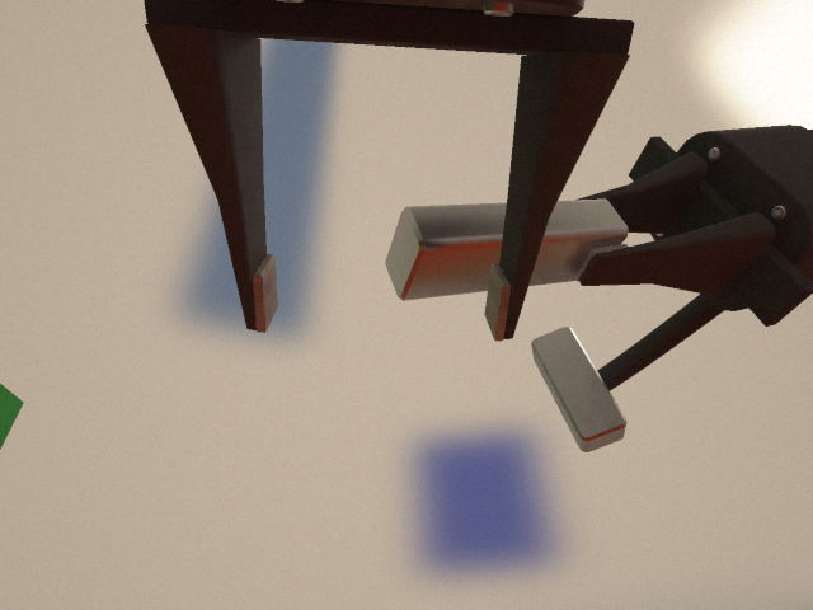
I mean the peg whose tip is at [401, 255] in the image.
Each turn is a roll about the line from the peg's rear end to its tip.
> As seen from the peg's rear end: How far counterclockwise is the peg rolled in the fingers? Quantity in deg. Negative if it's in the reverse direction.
+3.0

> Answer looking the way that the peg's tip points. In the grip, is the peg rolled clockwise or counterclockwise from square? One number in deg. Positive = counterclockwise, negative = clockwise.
+3.0

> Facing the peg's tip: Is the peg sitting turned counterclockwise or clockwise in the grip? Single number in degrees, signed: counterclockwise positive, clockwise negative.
-3.0

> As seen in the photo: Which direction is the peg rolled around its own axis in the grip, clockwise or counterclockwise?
clockwise
